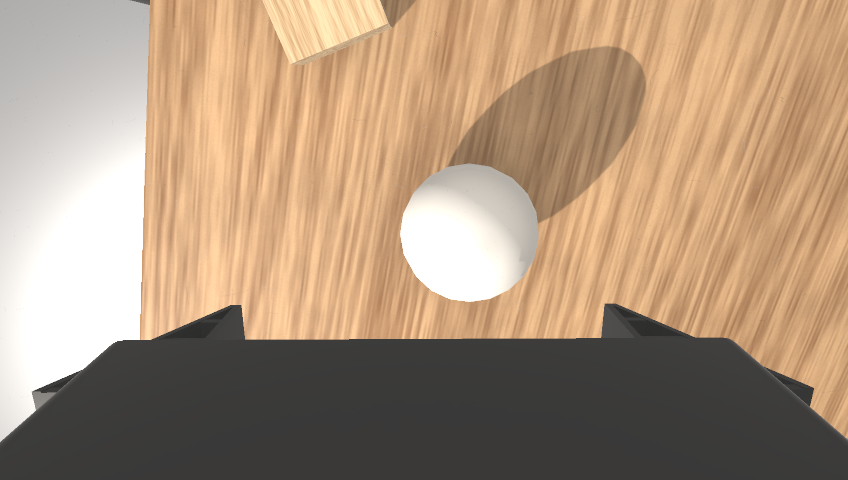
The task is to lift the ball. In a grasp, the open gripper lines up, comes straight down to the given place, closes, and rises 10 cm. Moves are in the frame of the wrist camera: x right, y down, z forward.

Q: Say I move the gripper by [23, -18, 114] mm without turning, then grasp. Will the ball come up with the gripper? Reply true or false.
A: false

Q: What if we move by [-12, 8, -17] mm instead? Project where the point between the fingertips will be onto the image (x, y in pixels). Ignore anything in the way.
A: [369, 379]

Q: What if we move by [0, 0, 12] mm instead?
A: [423, 323]
